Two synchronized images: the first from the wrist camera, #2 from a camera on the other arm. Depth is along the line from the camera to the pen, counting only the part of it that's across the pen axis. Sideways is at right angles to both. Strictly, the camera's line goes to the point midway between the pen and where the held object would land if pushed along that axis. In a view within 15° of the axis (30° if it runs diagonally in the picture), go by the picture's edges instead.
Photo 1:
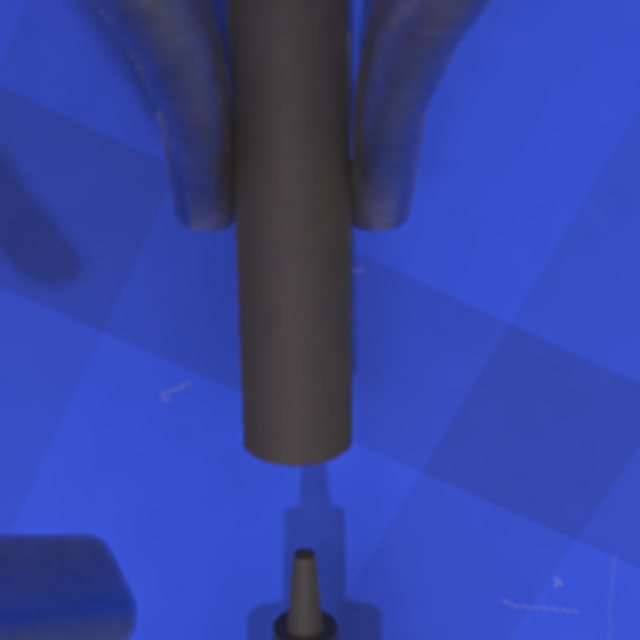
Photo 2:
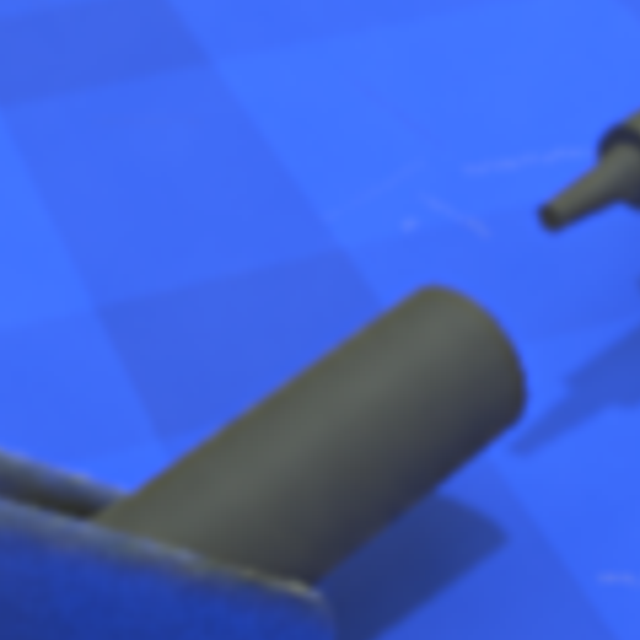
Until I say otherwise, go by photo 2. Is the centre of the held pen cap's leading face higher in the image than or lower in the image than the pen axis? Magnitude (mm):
lower, 4.4 mm
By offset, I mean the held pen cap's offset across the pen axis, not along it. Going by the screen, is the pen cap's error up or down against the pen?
The error is down on the screen.
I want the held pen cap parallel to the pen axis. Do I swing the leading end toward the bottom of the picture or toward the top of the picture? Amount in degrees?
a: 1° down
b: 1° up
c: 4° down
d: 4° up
c
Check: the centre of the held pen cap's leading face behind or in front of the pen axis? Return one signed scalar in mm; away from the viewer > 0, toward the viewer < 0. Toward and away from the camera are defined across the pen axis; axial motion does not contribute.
2.9
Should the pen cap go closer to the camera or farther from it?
Closer
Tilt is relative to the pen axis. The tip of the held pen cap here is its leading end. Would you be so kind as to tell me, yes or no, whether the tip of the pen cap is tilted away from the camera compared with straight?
No
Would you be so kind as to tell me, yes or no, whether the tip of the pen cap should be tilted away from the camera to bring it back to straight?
Yes
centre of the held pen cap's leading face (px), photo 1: (297, 444)
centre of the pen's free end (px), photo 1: (304, 553)
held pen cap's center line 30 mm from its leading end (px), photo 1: (290, 116)
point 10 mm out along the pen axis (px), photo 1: (303, 456)
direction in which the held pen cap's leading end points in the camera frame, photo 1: [0.02, 0.95, 0.32]
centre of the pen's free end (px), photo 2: (548, 218)
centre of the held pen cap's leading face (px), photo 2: (467, 355)
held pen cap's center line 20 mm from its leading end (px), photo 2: (219, 543)
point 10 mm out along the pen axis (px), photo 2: (434, 287)
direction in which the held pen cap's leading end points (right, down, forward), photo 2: [0.63, -0.41, 0.66]
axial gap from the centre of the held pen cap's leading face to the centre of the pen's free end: 8.3 mm
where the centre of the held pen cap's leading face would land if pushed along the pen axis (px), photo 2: (560, 297)
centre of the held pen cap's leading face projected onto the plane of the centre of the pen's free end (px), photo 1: (298, 522)
